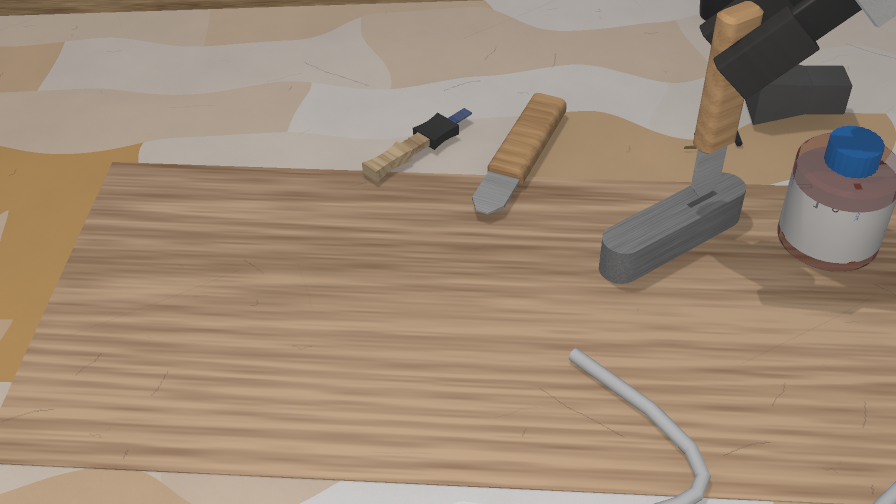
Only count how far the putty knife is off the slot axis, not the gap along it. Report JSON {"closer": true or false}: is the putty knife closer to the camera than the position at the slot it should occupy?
{"closer": true}
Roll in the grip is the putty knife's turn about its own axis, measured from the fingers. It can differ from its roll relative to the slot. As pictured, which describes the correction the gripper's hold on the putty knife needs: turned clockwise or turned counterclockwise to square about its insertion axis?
It needs to be turned clockwise.
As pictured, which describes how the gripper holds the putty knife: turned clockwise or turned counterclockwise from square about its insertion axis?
It's held turned counterclockwise from square.
